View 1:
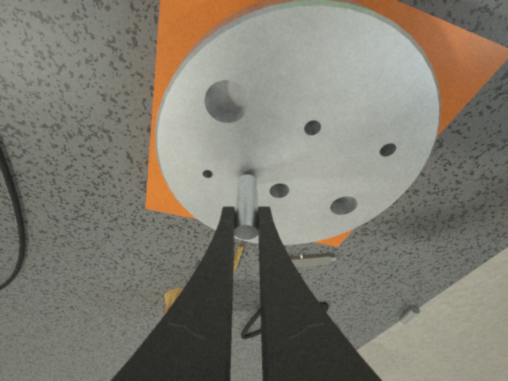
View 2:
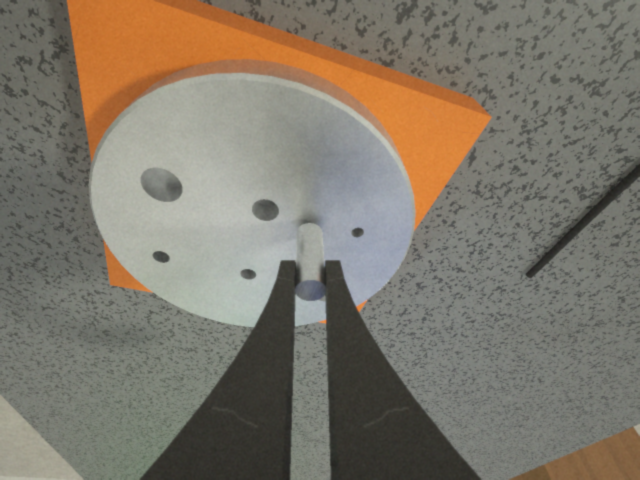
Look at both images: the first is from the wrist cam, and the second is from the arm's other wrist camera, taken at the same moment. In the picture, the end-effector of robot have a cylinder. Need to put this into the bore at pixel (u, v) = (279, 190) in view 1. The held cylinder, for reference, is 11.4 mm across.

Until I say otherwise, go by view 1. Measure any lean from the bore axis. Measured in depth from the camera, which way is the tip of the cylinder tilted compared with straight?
Toward the camera
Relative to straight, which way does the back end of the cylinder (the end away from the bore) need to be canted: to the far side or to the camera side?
Camera side
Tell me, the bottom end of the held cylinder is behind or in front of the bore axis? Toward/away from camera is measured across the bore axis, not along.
in front
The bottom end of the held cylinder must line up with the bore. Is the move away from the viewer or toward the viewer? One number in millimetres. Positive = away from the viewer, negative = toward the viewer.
+11.6
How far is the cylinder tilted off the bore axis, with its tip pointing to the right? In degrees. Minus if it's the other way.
+1
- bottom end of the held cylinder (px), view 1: (247, 182)
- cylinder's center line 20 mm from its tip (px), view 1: (246, 209)
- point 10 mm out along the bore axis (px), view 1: (281, 202)
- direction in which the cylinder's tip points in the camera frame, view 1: [0.02, -0.72, 0.69]
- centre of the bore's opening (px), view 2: (265, 210)
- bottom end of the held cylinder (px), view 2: (309, 233)
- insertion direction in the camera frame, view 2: [0.00, -0.69, 0.73]
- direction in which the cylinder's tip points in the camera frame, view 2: [-0.02, -0.65, 0.76]
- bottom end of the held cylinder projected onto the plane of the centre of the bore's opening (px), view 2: (309, 227)
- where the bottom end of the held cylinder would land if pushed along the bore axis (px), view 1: (247, 177)
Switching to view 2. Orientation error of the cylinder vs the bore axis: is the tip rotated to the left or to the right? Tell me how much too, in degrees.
left, 1 degree
